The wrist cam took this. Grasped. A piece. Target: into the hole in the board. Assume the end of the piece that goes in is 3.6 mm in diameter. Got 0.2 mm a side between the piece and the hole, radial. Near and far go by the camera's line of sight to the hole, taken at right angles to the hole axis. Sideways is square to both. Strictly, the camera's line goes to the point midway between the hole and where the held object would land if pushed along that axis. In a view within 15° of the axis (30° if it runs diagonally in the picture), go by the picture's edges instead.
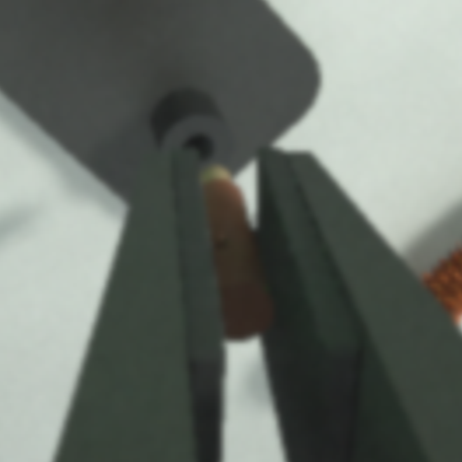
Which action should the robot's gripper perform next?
Tilt the piece's back end 5 degrees right and 12 degrees farther from the camera, pivoting on its tip. Then push it straight in.
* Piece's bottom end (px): [214, 180]
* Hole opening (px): [198, 148]
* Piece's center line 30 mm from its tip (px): [237, 306]
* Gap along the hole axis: 0.0077 m
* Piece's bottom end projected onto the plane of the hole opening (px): [200, 149]
